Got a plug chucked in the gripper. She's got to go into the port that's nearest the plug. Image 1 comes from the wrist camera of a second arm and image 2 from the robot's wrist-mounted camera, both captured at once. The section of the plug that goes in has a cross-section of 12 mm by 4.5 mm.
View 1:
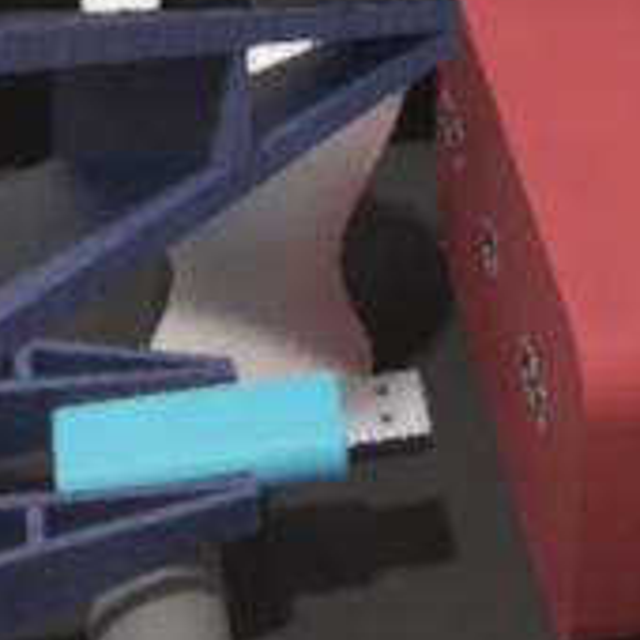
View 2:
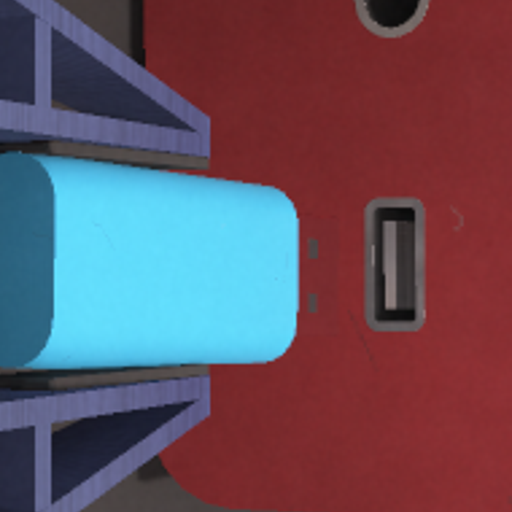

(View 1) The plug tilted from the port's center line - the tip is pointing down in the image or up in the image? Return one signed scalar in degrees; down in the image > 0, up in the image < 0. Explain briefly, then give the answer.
Tip at (425, 410)
50 mm back along its center line: (61, 463)
If it were straight, that would be at (60, 464)
The difference has a component of 1.3 px up in the image
At about 7.49 px/mm, that's 1.3 / 7.49 = 0.2 mm
Its back end leans asin(0.2 / 50) = 0° that way
So: 0

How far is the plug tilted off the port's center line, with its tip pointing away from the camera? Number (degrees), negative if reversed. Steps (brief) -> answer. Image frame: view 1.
If it were straight, the plug would be seen about 82° from end-on
It's seen about 84° from end-on
Its back end leans 84 - 82 = 2° farther from the camera, so its tip points closer to the camera
So: -2

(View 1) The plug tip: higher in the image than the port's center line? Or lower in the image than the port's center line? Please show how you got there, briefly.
Tip at (425, 410), port at (532, 382)
Gap along the axis ≈ 15.8 mm
Pushed straight in, it lands at (534, 394)
Its miss has a component of 12.7 px down in the image
Scale that way ≈ 7.11 px/mm
Offset = 12.7 / 7.11 = 1.8 mm
So: lower

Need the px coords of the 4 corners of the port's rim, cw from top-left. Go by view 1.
(523, 339), (543, 400), (541, 425), (522, 364)

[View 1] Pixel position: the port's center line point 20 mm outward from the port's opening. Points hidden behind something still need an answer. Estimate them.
(394, 402)

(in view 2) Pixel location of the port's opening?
(394, 264)

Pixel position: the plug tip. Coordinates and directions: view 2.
(319, 277)

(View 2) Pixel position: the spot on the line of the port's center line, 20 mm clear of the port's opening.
(311, 264)

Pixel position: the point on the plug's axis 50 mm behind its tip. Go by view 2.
(12, 260)

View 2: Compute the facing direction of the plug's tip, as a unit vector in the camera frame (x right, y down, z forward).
[0.44, 0.03, 0.90]

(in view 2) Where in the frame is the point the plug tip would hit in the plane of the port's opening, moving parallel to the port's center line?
(384, 276)

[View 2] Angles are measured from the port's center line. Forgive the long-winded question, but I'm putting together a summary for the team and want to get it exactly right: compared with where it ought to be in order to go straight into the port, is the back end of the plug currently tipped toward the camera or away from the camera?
Away

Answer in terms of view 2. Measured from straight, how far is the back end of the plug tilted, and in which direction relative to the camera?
2°, away from the camera
